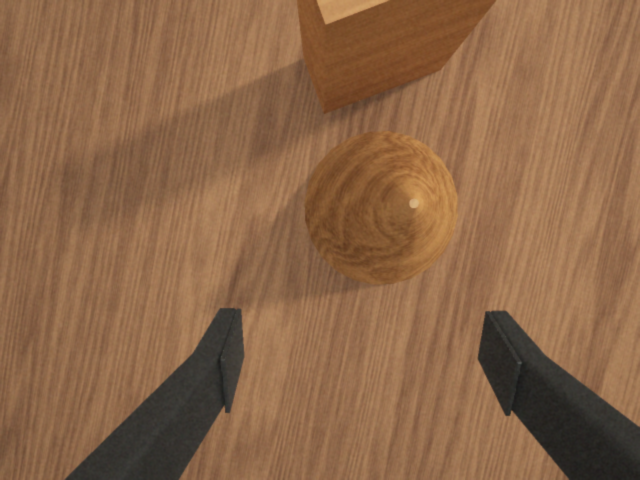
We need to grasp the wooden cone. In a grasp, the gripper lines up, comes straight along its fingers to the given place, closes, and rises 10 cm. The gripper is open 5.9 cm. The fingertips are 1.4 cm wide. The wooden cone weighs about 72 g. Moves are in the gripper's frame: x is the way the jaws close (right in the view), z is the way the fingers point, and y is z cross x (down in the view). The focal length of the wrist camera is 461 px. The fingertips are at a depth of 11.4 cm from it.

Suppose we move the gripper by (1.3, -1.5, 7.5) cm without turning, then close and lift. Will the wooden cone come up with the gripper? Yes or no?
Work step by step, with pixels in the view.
Open fingertips: (305, 188) and (458, 189)
Their height above the table: 4.5 cm
Way in: clear.
The fingers overlap it by 3.6 cm from their tips.
Width at the pads: 3.5 cm
Once gripped, the pads press on it about 25° from head-on.
Weight: about 72 g
Center of mass: (387, 207)
The pads can hold that.
Answer: Yes

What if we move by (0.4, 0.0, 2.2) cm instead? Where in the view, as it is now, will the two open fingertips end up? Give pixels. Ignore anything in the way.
(268, 288) and (470, 290)
